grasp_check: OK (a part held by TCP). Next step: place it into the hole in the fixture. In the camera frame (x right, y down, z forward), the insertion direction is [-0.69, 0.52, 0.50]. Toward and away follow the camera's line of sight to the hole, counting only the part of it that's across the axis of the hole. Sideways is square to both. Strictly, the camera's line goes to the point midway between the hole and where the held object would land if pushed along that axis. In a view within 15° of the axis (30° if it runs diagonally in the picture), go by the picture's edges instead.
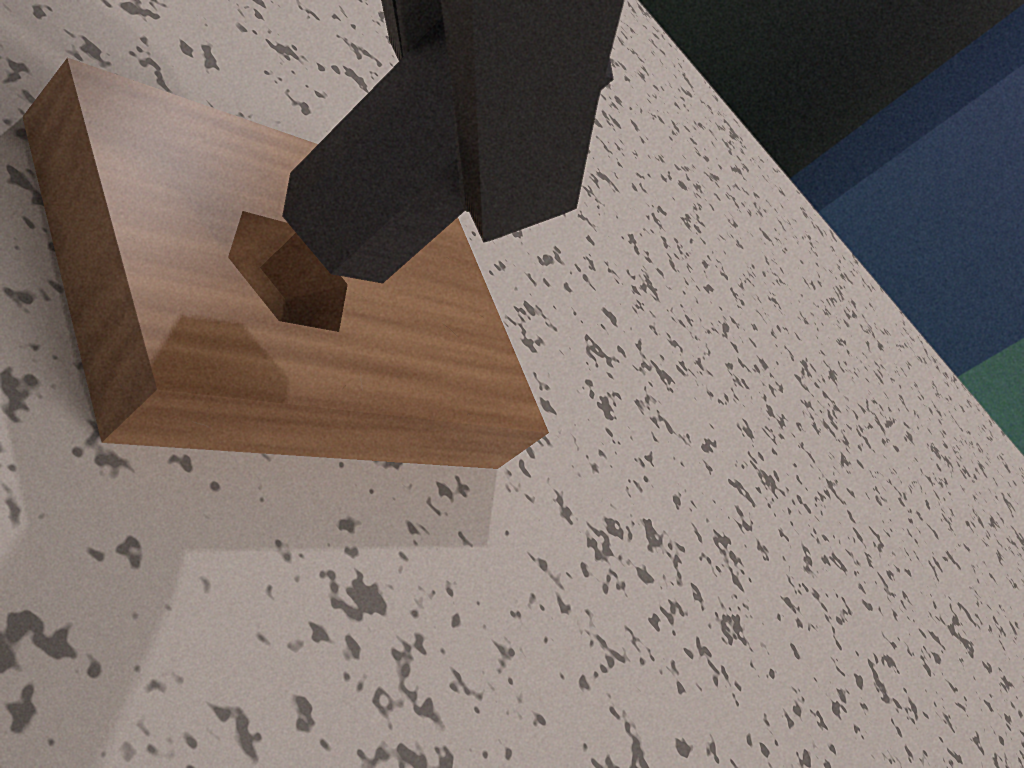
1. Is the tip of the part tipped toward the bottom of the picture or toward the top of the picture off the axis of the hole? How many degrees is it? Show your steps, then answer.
Tip at (336, 228)
10 mm back along its center line: (402, 166)
If it were straight, that would be at (402, 166)
The difference has a component of 0.0 px toward the bottom of the picture
At about 10.85 px/mm, that's 0.0 / 10.85 = 0.0 mm
Its back end leans asin(0.0 / 10) = 0° that way
=> 0 deg
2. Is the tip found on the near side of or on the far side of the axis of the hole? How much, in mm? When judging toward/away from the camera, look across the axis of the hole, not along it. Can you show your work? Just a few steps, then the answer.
Tip at (336, 228), hole at (290, 271)
Gap along the axis ≈ 10.2 mm
Pushed straight in, it lands at (275, 287)
Its miss has a component of 22.2 px to the near side
Scale that way ≈ 5.52 px/mm
Offset = 22.2 / 5.52 = 4.0 mm
=> 4.0 mm to the near side
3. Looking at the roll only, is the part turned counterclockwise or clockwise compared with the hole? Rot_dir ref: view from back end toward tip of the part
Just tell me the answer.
Counterclockwise
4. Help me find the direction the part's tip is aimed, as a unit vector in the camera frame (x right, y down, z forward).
[-0.69, 0.52, 0.50]
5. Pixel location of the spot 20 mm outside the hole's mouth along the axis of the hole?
(414, 154)
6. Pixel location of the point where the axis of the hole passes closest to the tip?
(351, 214)
